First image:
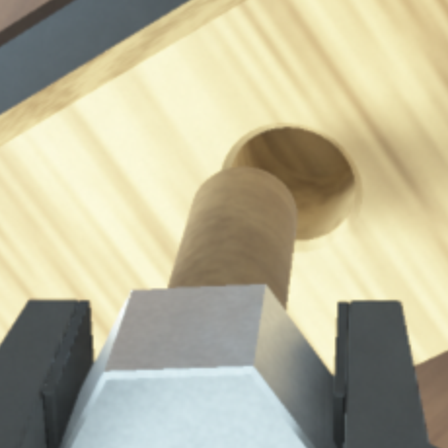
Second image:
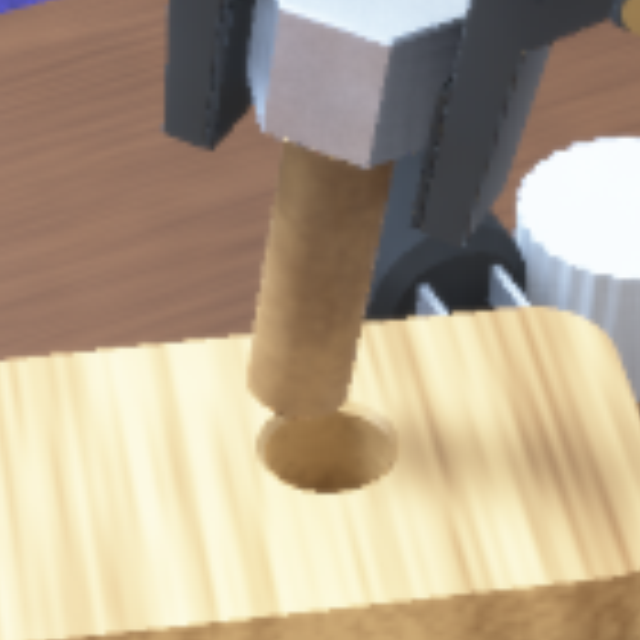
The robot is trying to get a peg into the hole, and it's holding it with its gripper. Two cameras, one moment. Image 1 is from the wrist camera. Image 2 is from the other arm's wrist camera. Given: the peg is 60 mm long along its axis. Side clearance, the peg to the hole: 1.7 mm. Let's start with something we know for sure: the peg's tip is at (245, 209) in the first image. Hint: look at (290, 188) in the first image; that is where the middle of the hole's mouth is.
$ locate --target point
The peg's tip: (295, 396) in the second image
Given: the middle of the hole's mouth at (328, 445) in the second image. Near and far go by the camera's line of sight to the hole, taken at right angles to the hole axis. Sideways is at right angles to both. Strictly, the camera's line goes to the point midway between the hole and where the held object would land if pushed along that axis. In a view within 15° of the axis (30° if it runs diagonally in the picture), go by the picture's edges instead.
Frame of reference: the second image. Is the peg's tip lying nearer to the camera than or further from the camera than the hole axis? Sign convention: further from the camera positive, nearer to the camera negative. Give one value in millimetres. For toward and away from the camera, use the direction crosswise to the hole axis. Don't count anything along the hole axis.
2.0

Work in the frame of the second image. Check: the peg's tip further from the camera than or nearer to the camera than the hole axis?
further

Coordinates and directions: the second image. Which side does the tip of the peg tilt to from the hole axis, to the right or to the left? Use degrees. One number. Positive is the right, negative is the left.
-8

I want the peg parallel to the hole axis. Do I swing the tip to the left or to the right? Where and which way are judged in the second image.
right

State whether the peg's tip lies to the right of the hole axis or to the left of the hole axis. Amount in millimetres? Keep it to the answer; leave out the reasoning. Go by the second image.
left, 4.5 mm

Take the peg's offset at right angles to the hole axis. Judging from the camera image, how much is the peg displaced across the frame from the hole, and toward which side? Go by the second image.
4.5 mm toward the left
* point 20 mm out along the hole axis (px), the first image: (261, 263)
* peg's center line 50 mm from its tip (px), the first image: (202, 420)
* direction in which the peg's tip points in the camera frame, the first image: [0.03, -0.32, 0.95]
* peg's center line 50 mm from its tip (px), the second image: (356, 58)
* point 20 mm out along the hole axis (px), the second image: (329, 323)
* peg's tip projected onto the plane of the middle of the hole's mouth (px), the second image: (295, 435)
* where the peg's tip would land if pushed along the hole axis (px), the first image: (255, 186)

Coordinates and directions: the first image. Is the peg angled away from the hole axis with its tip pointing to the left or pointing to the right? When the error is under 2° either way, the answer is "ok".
left
